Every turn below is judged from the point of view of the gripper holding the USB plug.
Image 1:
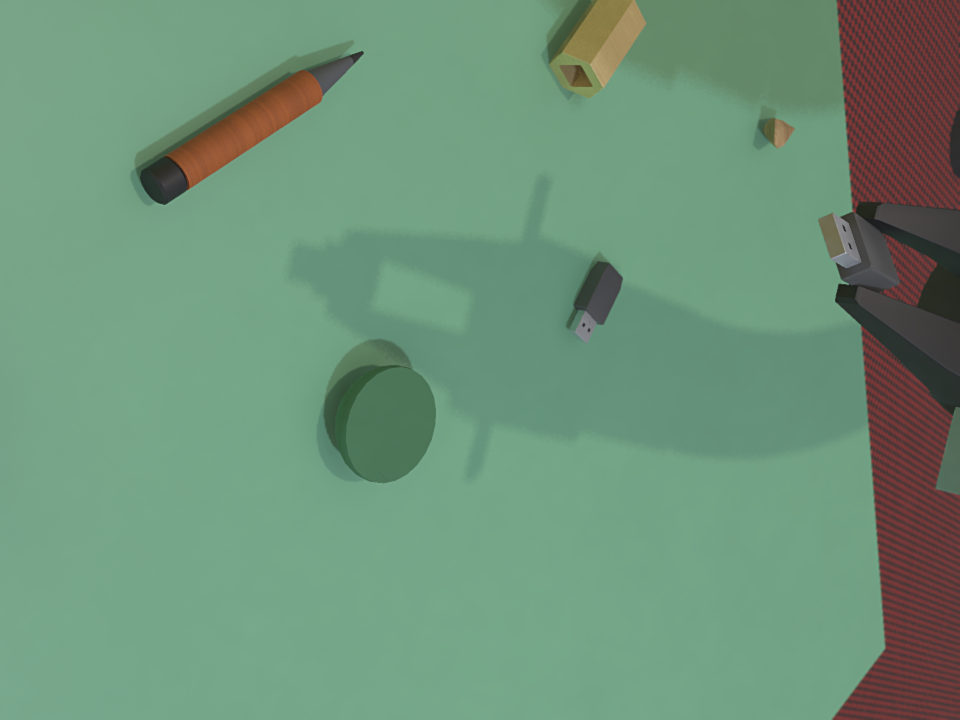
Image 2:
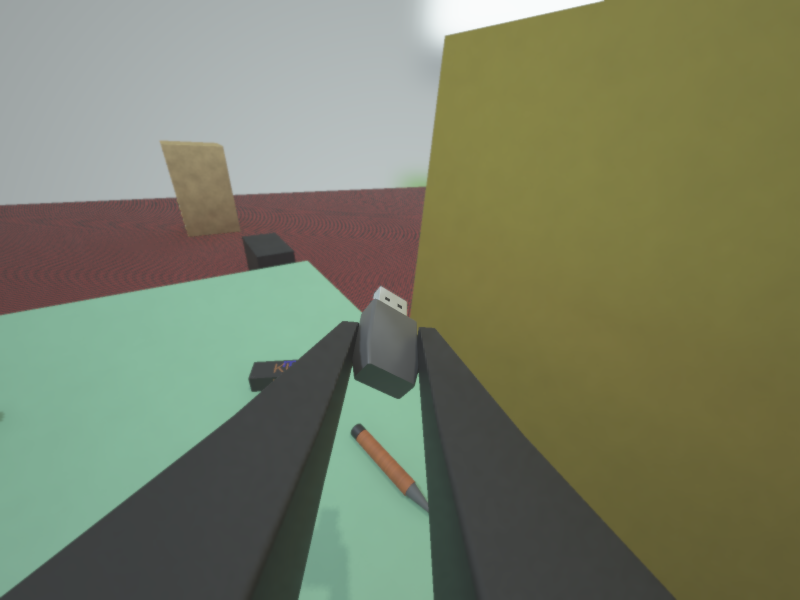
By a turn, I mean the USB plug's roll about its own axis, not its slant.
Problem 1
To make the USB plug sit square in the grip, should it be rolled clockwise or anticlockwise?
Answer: Anticlockwise
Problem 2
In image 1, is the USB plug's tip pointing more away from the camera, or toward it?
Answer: Toward
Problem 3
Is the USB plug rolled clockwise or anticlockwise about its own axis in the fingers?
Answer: Clockwise
